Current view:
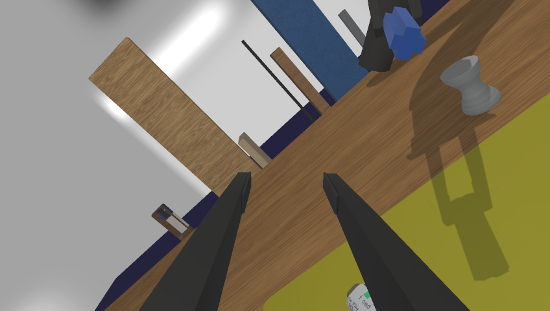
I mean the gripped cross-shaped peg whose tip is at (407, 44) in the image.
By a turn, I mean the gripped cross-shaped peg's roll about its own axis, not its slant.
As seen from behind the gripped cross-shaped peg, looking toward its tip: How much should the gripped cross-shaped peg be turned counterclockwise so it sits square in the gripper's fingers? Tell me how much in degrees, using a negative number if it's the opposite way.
-25.4
